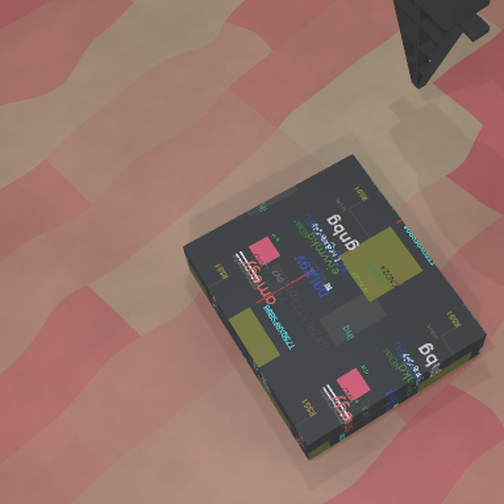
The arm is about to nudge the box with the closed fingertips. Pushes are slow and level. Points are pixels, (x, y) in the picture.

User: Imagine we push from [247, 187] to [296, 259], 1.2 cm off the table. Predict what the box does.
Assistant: It slides along with almost no turn.
